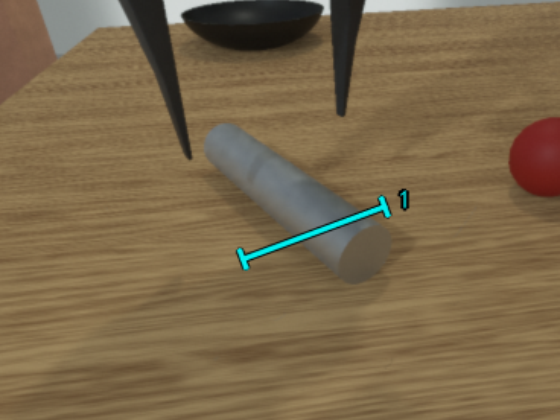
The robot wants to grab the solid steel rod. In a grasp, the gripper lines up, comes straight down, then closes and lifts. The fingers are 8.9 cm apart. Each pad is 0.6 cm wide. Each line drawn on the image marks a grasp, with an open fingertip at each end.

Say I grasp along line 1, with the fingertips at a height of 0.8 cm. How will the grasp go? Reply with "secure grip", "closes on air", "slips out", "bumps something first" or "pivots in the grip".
pivots in the grip
